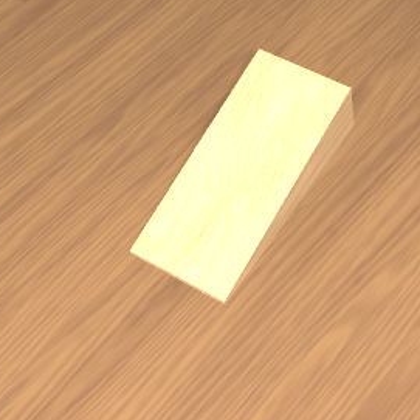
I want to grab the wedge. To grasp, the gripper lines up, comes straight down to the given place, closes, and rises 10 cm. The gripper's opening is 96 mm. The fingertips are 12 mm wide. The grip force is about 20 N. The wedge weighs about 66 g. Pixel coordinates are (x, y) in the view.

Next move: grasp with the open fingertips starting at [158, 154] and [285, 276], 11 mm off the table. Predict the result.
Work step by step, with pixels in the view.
Way in: clear.
The fingers overlap it by 4 mm from their tips.
They meet a corner or a slope.
That's too steep for friction to hold.
Answer: It slips out of the fingers as they lift.
